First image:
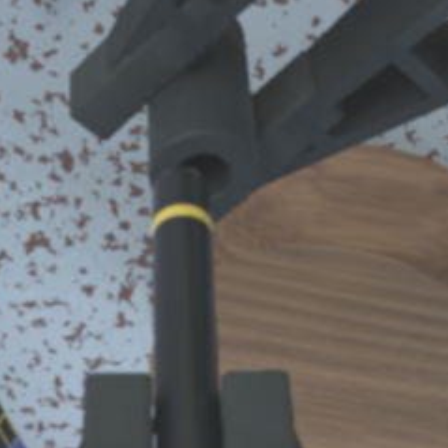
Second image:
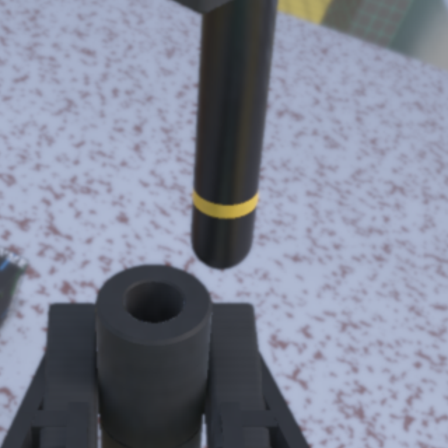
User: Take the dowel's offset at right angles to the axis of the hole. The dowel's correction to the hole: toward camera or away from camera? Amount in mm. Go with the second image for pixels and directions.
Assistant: Away from camera, 2.1 mm.
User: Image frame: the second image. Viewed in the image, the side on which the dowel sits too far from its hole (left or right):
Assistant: Right
